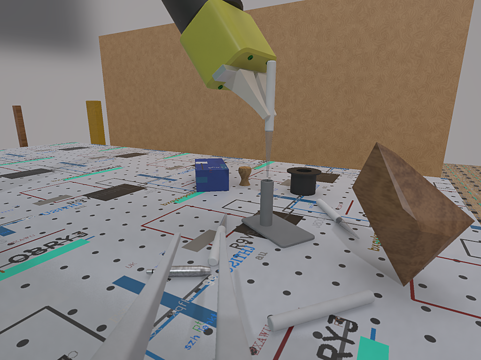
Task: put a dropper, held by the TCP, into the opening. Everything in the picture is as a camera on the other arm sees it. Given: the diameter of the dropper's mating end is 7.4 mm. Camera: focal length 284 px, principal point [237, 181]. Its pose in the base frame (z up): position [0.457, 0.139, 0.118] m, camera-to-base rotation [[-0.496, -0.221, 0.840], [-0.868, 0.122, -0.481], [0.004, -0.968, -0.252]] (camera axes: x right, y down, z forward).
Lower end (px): [267, 176]
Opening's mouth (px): [267, 180]
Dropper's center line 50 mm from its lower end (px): [269, 124]
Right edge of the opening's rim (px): [272, 180]
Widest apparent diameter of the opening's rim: 11 px
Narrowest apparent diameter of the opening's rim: 3 px
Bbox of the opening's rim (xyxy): [262, 179, 272, 181]
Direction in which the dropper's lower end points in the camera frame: [-0.01, 0.97, 0.24]
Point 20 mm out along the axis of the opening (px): [267, 160]
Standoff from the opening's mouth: 4.0 mm
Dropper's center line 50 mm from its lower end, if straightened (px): [269, 124]
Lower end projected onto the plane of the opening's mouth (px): [267, 180]

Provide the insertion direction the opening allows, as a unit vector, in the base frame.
[0.00, 0.00, -1.00]

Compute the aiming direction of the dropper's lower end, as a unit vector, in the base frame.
[-0.01, 0.01, -1.00]

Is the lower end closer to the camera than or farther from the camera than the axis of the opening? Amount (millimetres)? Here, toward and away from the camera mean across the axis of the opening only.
Hard to tell from this view: somewhere between 15.0 mm closer and 2.0 mm farther. A closer look or another angle would help.

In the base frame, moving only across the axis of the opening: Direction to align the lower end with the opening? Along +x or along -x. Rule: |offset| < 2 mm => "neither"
neither
